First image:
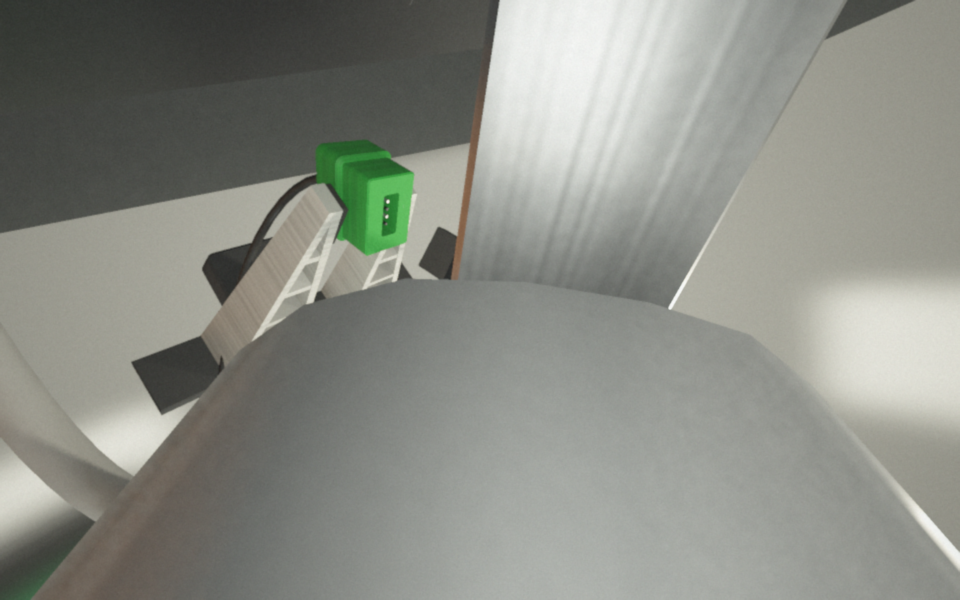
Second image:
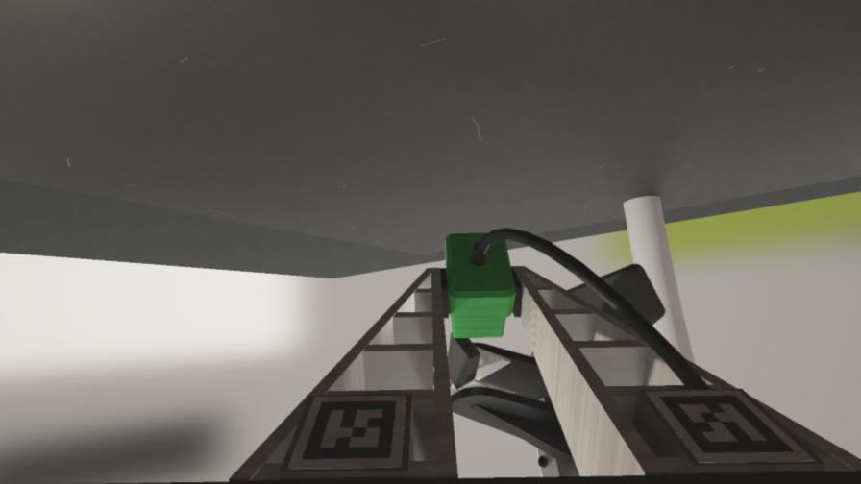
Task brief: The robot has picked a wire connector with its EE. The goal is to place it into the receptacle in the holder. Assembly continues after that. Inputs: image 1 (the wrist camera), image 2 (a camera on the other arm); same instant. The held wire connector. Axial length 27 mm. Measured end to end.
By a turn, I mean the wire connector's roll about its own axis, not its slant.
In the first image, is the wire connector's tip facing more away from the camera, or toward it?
Away

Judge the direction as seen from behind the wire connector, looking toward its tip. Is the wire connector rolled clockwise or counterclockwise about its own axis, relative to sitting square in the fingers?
Clockwise

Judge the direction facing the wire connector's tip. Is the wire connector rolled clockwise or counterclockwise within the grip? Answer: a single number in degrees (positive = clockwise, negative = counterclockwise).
-29.6

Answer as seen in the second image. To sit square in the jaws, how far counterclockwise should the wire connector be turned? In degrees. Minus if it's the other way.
-29.6
